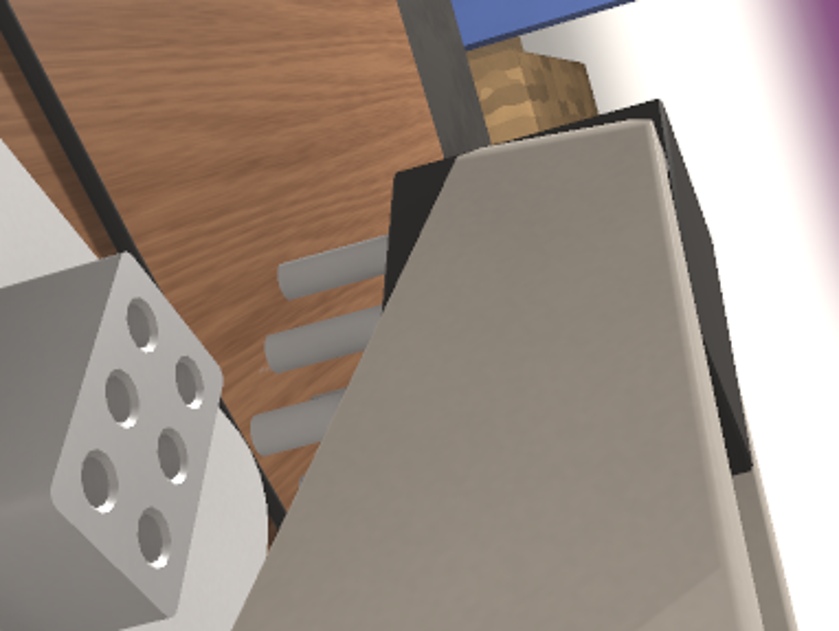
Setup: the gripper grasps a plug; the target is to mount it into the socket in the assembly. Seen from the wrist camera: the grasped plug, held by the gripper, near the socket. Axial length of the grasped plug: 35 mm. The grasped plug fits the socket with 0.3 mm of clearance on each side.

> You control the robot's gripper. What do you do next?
It's lined up and straight, so guide it straight in.
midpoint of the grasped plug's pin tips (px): [296, 384]
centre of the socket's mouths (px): [148, 427]
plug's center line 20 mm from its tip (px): [529, 323]
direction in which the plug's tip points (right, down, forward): [-0.96, 0.27, 0.12]
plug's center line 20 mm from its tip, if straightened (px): [529, 322]
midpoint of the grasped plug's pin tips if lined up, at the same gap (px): [296, 387]
